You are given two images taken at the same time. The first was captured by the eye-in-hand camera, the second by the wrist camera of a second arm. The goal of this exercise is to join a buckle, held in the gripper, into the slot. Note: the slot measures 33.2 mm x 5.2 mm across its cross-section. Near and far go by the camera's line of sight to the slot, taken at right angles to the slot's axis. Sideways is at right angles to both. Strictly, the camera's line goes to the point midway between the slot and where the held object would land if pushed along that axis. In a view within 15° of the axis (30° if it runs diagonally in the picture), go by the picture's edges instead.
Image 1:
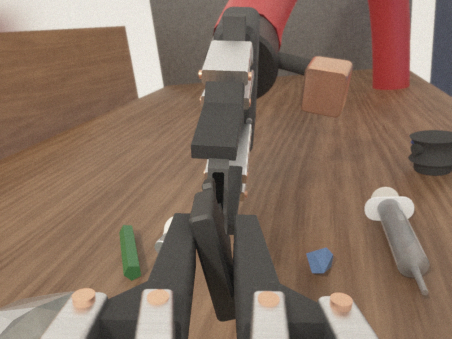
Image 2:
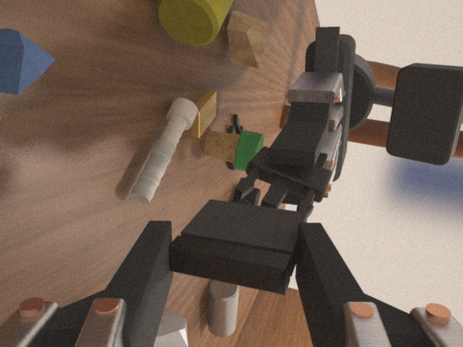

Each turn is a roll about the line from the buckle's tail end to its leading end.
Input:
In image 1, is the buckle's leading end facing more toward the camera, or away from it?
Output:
away
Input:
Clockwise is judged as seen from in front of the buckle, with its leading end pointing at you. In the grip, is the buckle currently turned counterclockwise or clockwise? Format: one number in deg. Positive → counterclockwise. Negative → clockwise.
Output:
-16
